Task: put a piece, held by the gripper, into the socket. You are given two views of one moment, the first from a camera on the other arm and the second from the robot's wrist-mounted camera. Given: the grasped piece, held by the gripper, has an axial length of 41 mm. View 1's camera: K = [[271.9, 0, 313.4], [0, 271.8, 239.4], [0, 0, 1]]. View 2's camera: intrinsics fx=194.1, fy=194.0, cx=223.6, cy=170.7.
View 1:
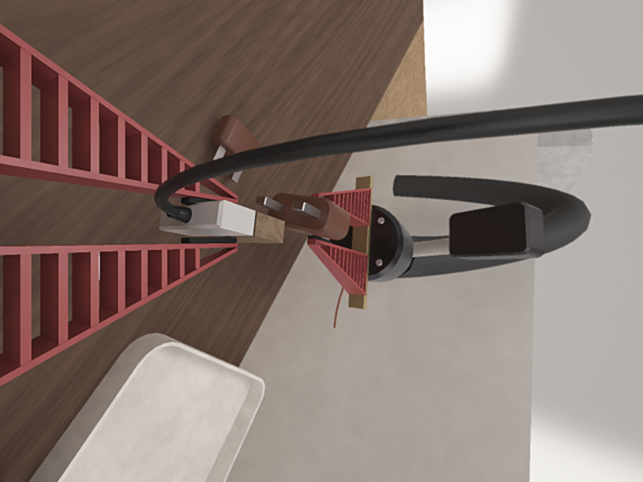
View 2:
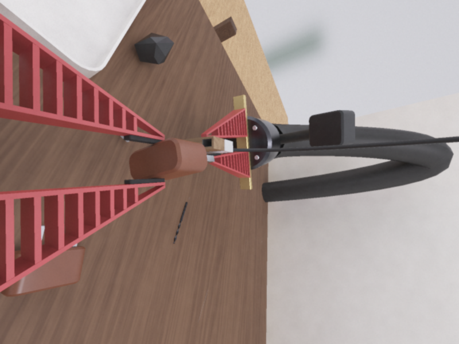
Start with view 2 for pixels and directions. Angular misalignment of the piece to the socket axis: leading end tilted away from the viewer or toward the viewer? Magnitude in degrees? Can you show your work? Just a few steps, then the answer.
Leading end at (197, 163)
30 mm back along its center line: (166, 161)
If it were straight, that would be at (167, 161)
The difference has a component of 1.0 px away from the viewer
At about 1.3 px/mm, that's 1.0 / 1.3 = 0.8 mm
Its back end leans asin(0.8 / 30) = 2° that way, so its leading end points toward the viewer
So: 2° toward

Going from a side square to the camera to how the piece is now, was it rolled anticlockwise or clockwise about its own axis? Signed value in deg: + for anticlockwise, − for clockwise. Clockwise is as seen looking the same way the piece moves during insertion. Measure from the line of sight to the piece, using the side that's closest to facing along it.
15

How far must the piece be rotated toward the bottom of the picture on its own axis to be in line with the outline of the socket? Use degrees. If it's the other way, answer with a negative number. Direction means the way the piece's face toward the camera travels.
10

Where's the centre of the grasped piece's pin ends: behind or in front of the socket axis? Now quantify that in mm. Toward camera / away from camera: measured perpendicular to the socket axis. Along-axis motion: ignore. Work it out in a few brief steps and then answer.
View 2: leading end at (197, 163), socket at (194, 144)
View 1: leading end at (278, 202), socket at (253, 232)
Let g be the gap along the axis, d the offset away from view 2's camera, and s the offset downward in view 2
s ≈ 13.6 mm
In view 2 it looks -4.6 mm out along the axis: 0.61 g + 0.79 d - 0.06 s = -4.6
In view 1 it looks 7.2 mm out along the axis: 0.7 g - 0.67 d - 0.26 s = 7.2
Solving: g = 6.2 mm, d = -9.6 mm
So: 9.6 mm in front

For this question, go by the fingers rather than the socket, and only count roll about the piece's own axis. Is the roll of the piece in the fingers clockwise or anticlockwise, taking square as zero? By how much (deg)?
10° anticlockwise

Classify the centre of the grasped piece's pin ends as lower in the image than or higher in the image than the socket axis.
lower
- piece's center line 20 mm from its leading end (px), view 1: (301, 213)
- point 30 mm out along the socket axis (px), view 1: (292, 242)
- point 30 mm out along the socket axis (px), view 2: (165, 138)
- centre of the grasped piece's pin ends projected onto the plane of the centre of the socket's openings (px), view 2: (202, 163)
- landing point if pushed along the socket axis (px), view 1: (269, 198)
